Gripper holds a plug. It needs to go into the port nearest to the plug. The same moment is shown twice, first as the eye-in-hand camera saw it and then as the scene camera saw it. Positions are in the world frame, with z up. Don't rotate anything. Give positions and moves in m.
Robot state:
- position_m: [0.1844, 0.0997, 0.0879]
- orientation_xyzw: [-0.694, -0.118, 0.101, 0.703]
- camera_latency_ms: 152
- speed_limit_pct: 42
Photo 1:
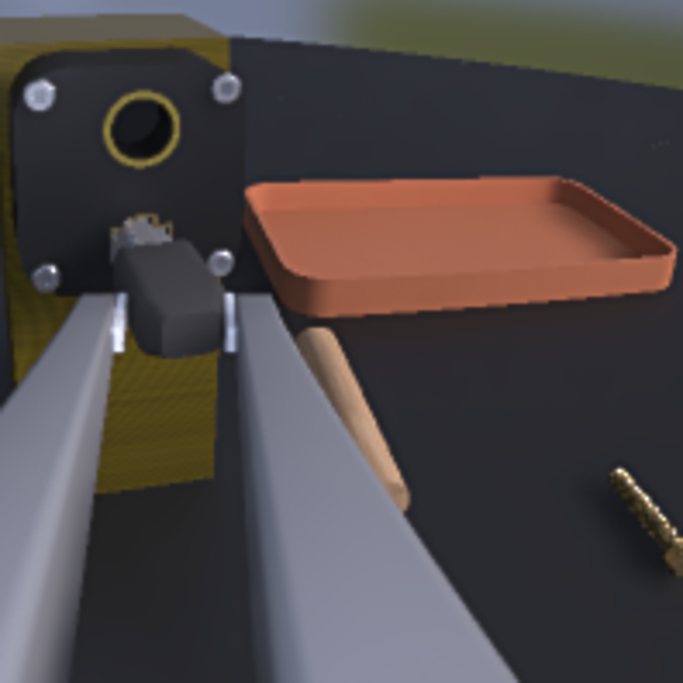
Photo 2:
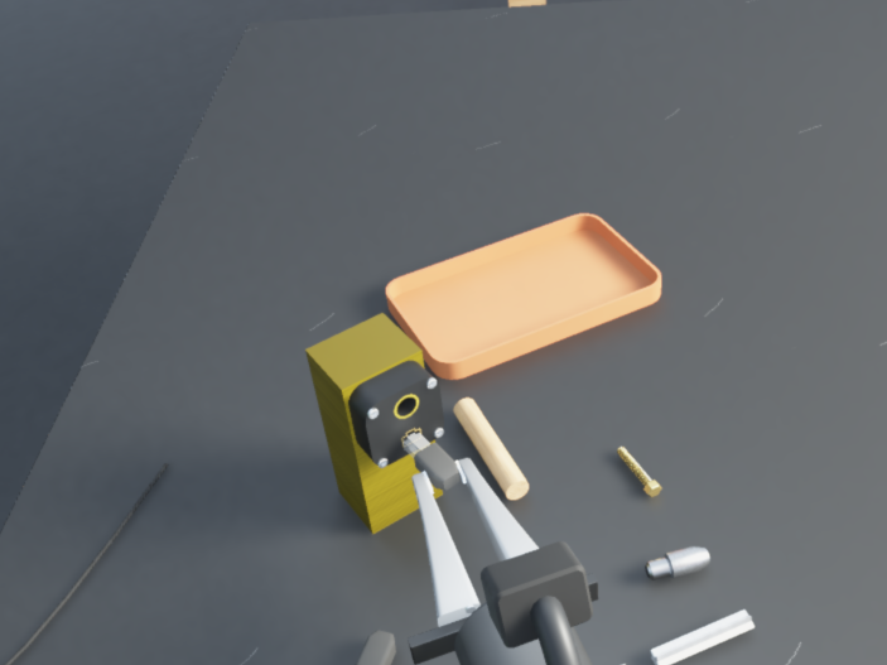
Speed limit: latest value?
42%
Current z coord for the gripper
0.0879 m
